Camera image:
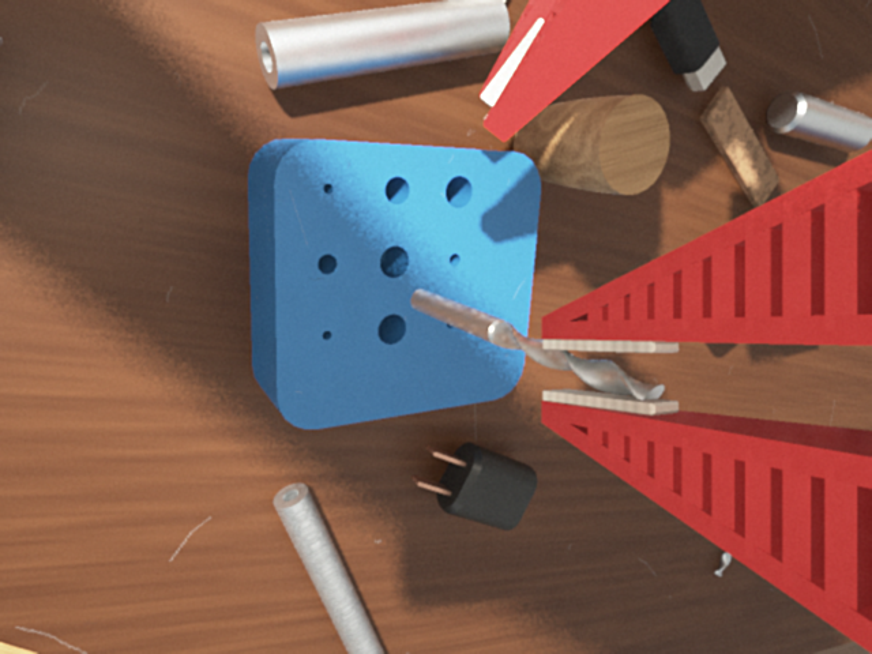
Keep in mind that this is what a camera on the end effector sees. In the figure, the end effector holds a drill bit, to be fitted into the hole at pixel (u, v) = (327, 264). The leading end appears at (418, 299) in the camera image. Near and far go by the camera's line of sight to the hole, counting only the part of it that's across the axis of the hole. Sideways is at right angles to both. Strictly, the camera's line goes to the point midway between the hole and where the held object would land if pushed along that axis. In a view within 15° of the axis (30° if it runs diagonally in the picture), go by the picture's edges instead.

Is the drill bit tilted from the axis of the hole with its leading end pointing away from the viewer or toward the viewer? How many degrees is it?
Toward, 5°
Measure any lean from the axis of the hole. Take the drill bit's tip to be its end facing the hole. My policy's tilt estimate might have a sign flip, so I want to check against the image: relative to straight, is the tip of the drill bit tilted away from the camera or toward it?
The tip is tilted toward the camera.
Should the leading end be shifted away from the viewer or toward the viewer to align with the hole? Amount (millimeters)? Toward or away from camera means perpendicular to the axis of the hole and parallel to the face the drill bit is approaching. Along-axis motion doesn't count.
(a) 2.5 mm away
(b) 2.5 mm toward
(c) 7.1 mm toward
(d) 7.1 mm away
c
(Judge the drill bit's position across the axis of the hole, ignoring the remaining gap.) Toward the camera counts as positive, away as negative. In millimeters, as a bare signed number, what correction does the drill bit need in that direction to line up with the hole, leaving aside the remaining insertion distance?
7.1
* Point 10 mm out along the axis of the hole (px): (340, 270)
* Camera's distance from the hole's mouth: 18.4 cm
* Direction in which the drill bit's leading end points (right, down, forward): [-0.56, -0.26, 0.79]
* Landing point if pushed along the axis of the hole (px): (352, 267)
